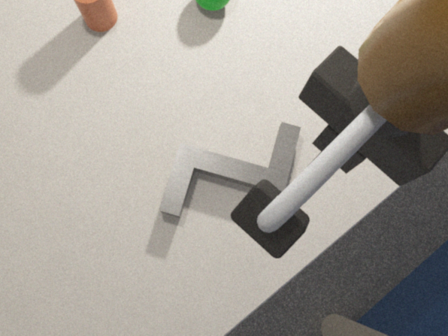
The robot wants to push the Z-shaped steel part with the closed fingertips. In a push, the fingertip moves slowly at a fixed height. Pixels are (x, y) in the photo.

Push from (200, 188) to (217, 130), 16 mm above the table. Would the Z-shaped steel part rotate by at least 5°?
Yes

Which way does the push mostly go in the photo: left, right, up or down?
up
